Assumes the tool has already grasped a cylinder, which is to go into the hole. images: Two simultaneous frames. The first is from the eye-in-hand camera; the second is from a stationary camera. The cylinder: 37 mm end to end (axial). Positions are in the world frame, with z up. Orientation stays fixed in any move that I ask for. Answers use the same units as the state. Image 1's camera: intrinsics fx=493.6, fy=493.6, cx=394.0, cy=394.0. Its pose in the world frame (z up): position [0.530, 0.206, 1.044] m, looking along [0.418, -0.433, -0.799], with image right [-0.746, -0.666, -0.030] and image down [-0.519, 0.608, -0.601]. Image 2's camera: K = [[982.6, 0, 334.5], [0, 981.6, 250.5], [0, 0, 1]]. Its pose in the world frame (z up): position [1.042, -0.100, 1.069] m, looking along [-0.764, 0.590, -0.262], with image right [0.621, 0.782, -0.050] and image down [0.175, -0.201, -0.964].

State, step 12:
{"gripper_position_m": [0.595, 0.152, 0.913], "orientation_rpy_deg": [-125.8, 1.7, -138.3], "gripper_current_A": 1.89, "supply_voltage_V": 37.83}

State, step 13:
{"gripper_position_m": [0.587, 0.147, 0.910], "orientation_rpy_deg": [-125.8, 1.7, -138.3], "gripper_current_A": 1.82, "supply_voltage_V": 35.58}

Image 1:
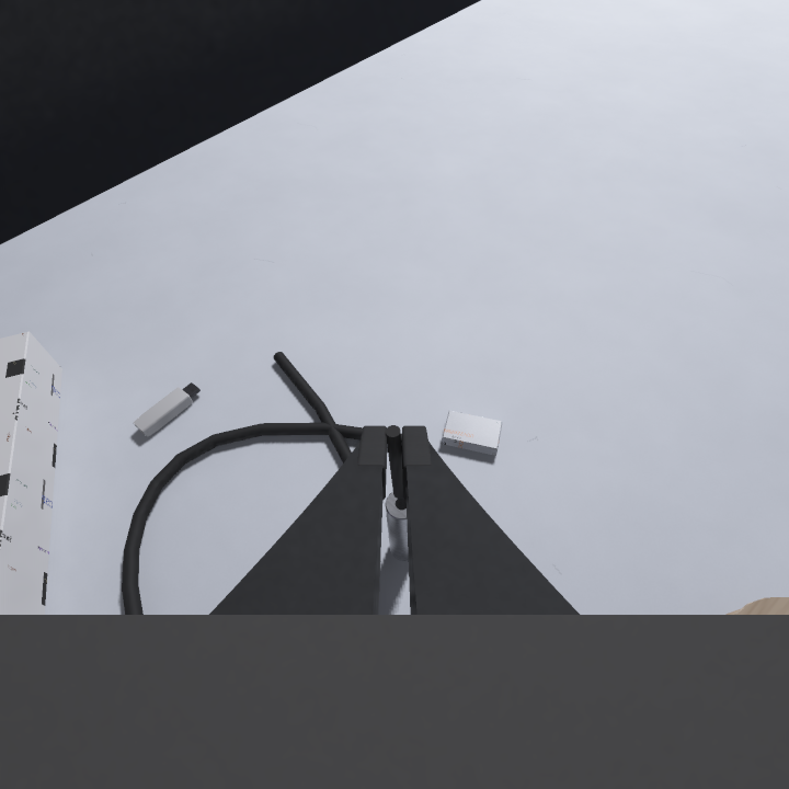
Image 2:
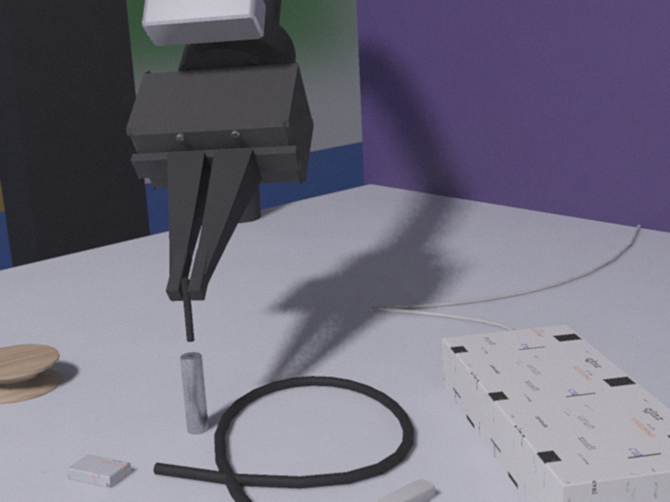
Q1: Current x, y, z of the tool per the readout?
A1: [0.587, 0.147, 0.910]

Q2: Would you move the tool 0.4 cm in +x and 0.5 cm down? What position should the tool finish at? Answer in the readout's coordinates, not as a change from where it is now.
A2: [0.591, 0.147, 0.905]

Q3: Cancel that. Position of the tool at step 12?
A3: [0.595, 0.152, 0.913]
